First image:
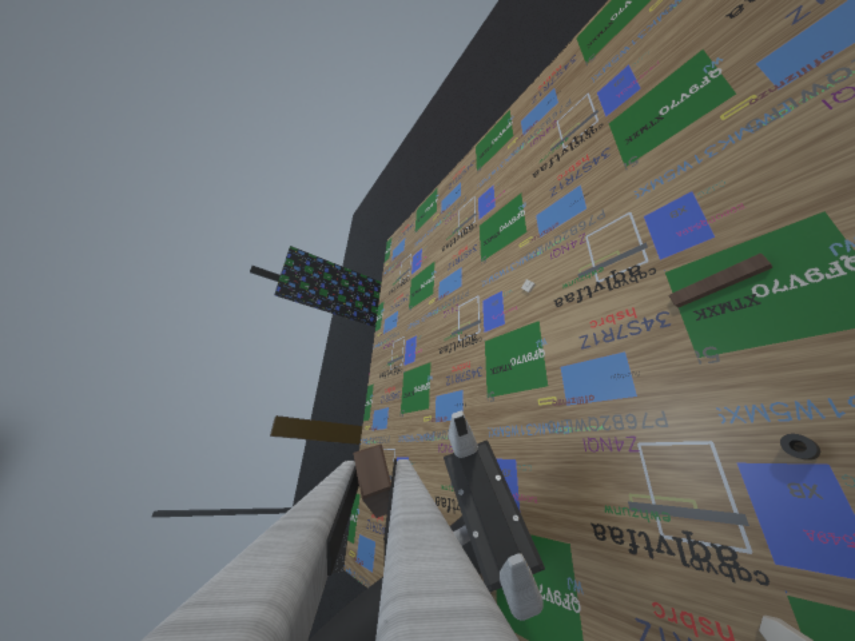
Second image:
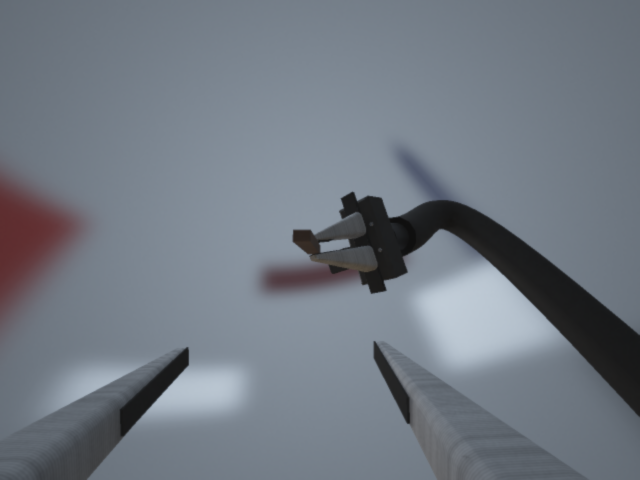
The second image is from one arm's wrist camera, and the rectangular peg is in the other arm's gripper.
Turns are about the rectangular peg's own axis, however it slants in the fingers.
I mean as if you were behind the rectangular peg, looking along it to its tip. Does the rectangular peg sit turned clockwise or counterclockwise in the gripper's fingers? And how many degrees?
17° counterclockwise

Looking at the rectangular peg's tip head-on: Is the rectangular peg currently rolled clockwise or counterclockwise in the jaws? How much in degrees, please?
17° clockwise
